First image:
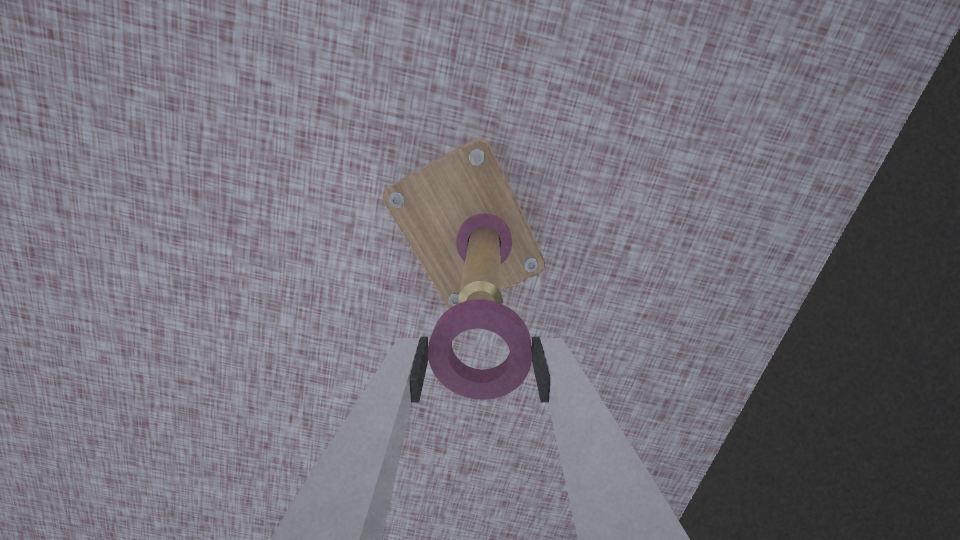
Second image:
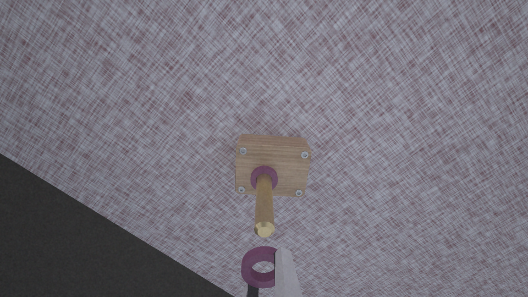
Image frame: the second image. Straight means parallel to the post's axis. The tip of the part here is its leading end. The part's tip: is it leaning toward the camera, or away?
away

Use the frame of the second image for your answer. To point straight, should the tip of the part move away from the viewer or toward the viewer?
toward

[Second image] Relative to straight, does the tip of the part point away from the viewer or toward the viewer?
away
